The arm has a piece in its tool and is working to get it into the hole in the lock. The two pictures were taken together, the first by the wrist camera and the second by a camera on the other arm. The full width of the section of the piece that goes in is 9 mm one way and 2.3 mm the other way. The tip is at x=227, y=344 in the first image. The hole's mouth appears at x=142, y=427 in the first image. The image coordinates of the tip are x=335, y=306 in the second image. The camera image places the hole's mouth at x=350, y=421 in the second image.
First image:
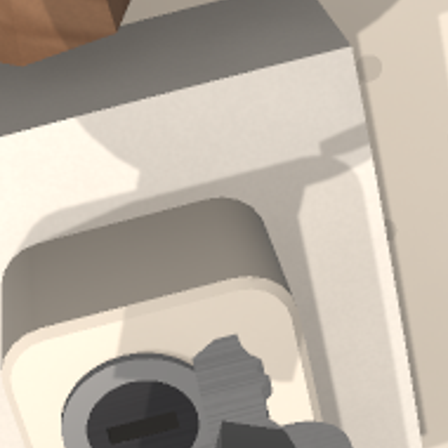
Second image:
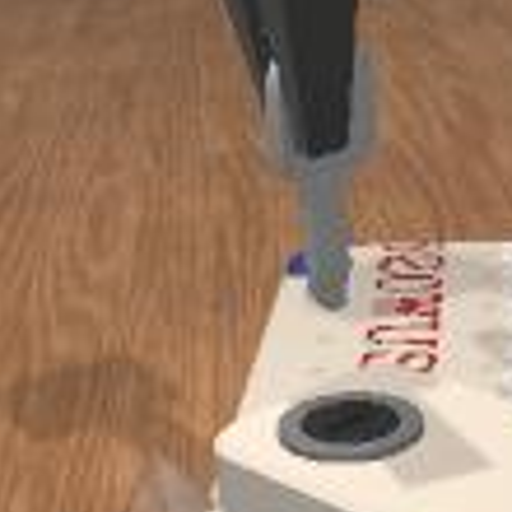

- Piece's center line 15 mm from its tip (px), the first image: x=246, y=414
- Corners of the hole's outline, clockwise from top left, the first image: x=105, y=428, x=175, y=410, x=179, y=427, x=110, y=444
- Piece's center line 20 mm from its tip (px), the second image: x=327, y=181
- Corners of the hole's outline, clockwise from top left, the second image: x=320, y=430, x=365, y=408, x=379, y=413, x=333, y=435
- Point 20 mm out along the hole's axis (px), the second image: x=342, y=293
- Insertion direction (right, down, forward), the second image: [0.06, 0.88, 0.48]
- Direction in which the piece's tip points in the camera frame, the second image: [0.07, 0.88, 0.47]
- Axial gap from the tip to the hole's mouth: 10.1 mm
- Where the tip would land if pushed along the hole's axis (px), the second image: x=339, y=366
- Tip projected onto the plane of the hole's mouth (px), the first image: x=215, y=303
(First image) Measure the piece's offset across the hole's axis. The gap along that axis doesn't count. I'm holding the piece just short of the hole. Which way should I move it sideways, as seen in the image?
Left.
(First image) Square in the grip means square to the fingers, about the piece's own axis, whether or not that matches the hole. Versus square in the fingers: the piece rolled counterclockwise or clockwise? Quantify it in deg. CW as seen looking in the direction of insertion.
Counterclockwise, 22°
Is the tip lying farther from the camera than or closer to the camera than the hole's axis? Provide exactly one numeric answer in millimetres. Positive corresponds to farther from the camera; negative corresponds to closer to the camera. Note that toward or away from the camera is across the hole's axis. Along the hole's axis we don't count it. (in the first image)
-16.4
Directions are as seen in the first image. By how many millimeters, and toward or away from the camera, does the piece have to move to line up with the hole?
16.4 mm away from the camera.
